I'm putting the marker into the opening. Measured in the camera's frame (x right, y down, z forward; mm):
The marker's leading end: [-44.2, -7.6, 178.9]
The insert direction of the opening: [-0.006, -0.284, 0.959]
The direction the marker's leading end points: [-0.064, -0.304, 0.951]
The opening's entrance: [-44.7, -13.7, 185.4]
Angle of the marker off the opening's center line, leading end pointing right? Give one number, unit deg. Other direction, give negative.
-3

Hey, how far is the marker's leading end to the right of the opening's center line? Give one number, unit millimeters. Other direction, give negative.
0

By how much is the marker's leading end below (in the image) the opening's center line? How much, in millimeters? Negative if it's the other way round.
4

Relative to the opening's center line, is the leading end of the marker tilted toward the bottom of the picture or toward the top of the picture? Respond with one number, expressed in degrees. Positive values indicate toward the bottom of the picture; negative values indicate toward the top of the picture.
-1
